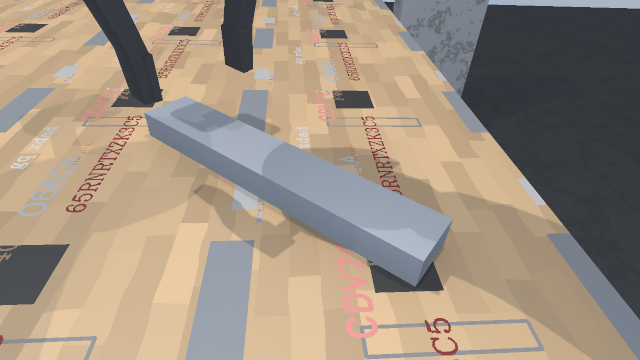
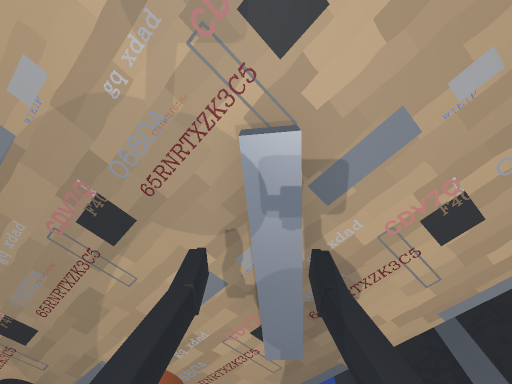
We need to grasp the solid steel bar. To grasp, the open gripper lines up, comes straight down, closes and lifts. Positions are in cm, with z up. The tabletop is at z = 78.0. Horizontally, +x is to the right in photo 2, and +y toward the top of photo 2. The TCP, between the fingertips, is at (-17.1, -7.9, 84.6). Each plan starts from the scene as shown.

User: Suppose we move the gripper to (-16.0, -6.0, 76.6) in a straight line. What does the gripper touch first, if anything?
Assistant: The table

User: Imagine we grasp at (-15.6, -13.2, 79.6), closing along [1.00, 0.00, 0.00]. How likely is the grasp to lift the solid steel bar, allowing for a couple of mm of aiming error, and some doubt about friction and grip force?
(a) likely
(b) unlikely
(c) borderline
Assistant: c

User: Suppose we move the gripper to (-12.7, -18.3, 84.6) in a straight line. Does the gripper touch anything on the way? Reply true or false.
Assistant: false

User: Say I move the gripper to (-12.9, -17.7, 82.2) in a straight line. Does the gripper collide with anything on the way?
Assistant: No

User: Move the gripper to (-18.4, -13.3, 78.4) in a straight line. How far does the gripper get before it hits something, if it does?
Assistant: About 6.1 cm

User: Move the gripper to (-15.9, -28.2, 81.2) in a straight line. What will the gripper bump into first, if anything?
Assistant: Nothing
